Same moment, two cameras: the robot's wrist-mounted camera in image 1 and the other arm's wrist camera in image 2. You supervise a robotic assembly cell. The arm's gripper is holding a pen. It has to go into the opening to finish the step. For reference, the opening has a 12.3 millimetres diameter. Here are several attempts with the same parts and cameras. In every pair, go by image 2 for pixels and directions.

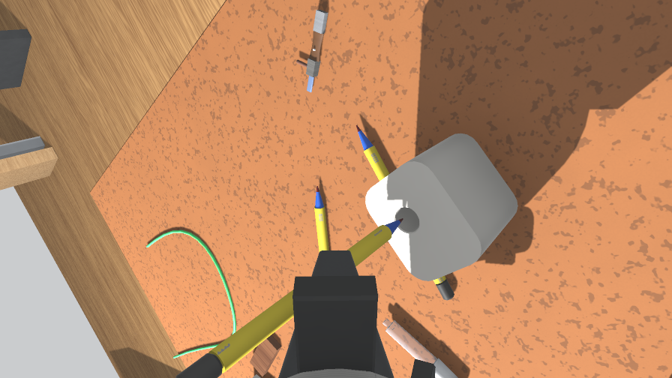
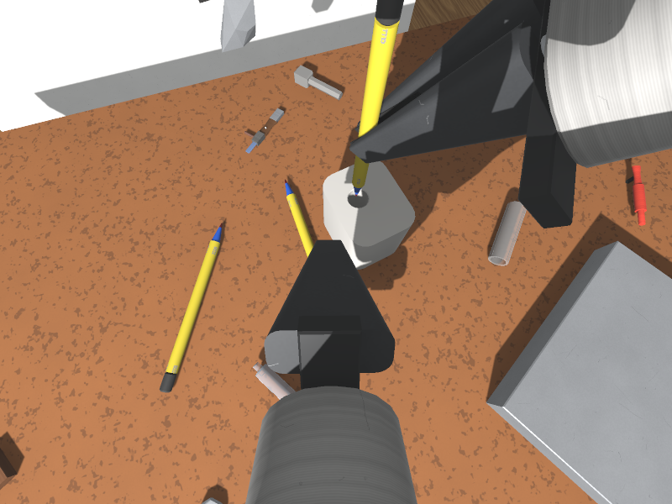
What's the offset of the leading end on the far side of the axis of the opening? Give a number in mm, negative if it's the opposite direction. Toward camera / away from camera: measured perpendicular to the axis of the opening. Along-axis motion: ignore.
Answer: +1

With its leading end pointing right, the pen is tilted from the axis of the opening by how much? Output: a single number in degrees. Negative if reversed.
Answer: 0

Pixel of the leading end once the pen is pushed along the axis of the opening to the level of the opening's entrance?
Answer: (355, 196)

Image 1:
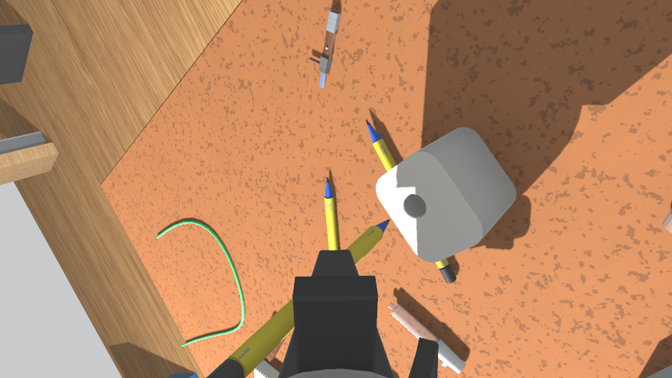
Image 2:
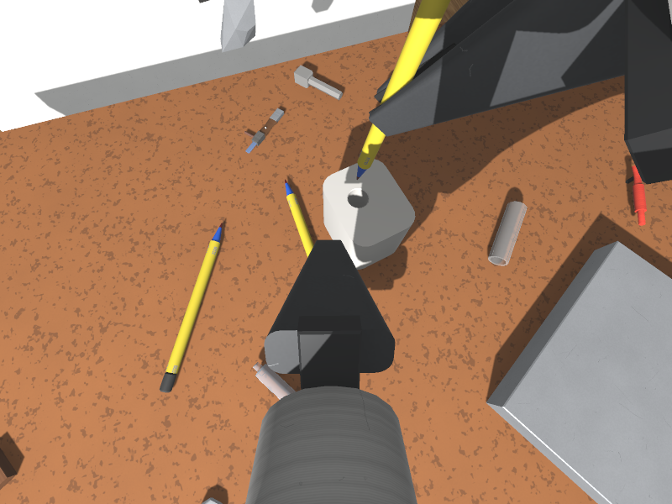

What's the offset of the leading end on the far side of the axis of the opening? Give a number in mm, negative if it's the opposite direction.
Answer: 0

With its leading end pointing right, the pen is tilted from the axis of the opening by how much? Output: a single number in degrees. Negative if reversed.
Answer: -8

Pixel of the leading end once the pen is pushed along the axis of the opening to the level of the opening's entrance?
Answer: (354, 196)

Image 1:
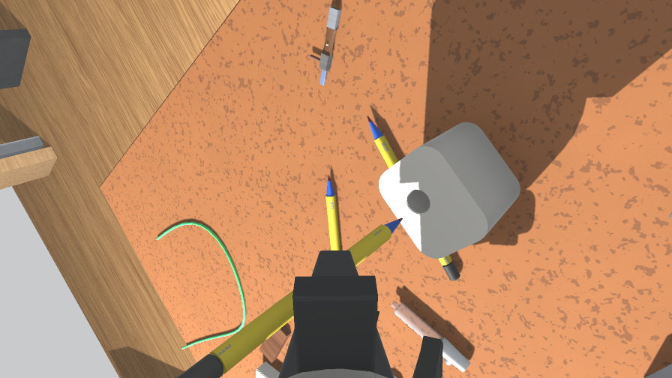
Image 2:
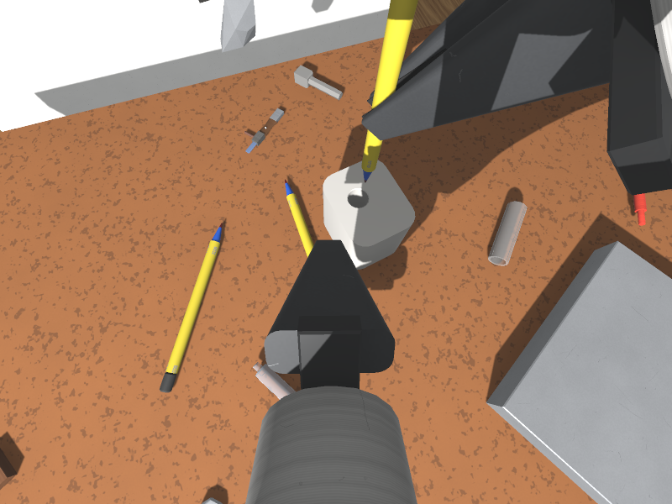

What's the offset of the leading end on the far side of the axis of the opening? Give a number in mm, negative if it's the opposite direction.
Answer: 0

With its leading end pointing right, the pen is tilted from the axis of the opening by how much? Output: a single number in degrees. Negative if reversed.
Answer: 0

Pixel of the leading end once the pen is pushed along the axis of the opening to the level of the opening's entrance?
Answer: (361, 199)

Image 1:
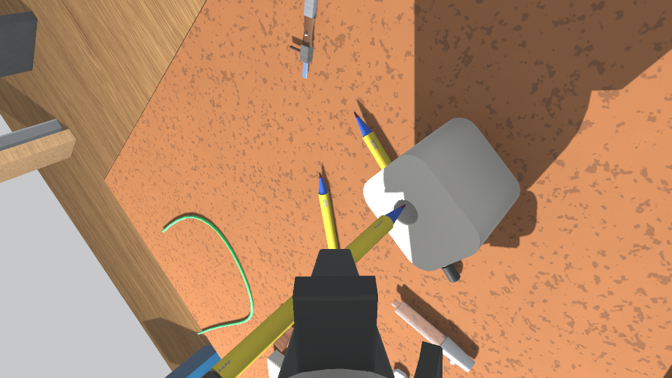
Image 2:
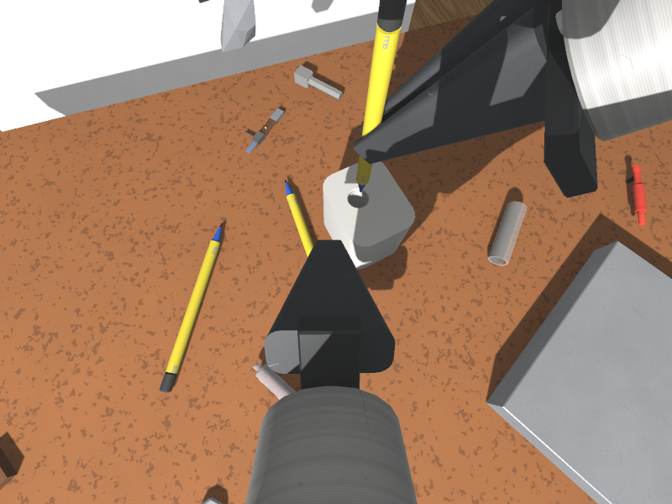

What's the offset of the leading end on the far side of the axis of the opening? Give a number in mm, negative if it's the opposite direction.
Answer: +4

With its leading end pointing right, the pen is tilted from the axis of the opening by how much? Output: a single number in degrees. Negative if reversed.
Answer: +1

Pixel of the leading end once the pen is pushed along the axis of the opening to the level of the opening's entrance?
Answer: (360, 192)
